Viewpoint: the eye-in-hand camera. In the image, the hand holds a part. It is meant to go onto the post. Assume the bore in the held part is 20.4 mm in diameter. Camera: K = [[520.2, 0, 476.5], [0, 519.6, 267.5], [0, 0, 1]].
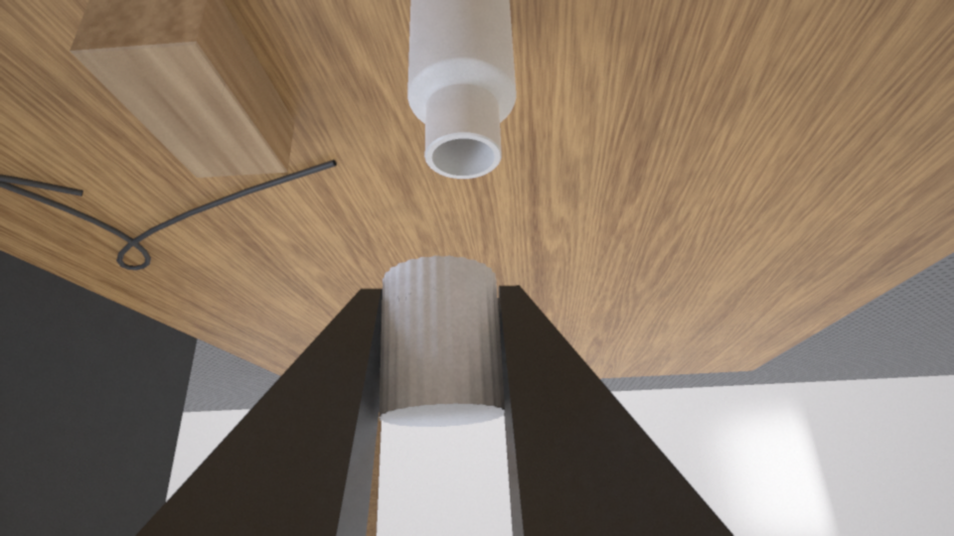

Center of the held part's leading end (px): [439, 281]
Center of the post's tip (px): [463, 158]
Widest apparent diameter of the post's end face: 76 px
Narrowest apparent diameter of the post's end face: 45 px
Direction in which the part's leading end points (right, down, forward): [-0.05, -0.90, 0.43]
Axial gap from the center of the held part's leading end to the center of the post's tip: 36.5 mm
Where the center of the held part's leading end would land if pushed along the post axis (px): [440, 145]
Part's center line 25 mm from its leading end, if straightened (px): [439, 396]
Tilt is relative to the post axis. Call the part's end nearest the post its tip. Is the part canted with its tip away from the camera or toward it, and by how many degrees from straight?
Tip away from the camera, 2°
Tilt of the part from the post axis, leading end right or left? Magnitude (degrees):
Left, 1°
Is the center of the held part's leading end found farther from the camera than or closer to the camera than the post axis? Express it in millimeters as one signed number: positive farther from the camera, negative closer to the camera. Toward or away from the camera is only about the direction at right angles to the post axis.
-5.5
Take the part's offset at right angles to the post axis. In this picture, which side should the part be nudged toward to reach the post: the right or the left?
It should be nudged toward the right.
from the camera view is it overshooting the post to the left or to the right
to the left
